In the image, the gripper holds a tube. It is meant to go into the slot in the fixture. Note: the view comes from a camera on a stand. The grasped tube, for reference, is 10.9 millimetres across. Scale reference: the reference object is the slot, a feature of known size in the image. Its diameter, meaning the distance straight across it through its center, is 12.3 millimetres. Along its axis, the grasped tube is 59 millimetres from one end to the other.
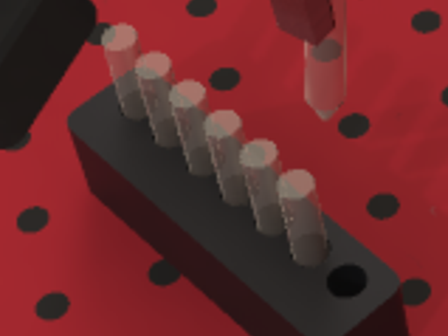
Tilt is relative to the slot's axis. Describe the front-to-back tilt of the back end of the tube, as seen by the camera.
Leaning toward the camera

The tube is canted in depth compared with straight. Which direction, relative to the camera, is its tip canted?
Away from the camera

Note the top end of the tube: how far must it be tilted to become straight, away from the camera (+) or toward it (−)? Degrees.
4°

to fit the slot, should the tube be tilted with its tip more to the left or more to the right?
right

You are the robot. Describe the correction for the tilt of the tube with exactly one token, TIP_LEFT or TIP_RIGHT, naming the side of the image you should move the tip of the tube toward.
TIP_RIGHT

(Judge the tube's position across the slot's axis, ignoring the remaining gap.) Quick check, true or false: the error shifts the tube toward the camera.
False

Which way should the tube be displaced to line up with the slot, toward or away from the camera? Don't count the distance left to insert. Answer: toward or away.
toward

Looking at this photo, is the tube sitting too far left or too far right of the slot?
It's sitting too far right.

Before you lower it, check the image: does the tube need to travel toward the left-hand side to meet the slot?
Yes
